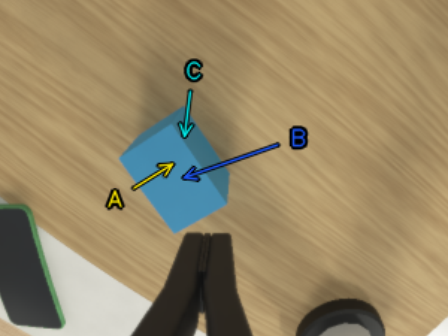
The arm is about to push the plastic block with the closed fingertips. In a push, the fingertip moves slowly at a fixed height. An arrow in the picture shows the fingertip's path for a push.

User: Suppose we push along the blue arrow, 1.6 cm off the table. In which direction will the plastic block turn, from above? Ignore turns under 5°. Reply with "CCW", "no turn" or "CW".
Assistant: CW
